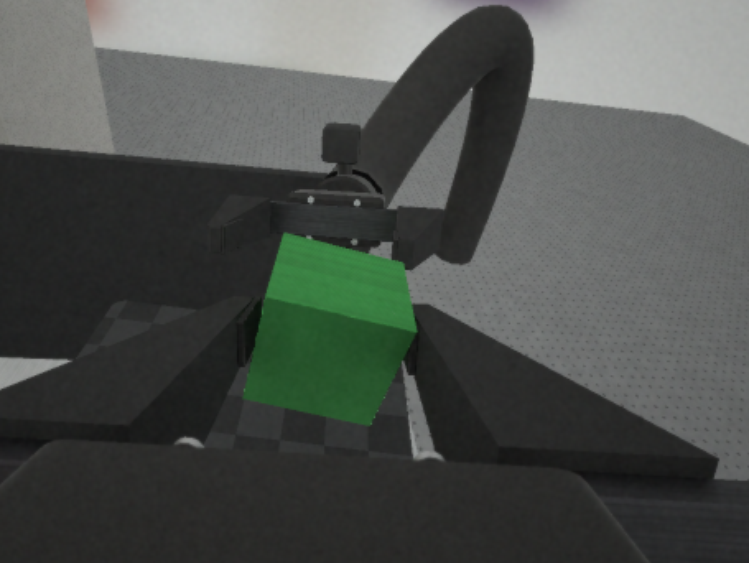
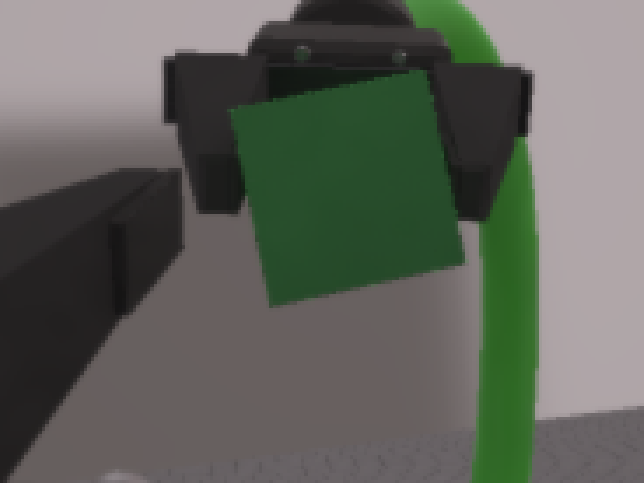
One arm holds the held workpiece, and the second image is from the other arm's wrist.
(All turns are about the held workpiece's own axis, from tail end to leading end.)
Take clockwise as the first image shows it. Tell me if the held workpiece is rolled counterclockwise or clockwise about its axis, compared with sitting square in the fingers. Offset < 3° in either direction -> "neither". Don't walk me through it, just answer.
Clockwise
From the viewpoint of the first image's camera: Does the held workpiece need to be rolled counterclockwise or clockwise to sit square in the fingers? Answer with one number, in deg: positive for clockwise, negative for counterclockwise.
-14
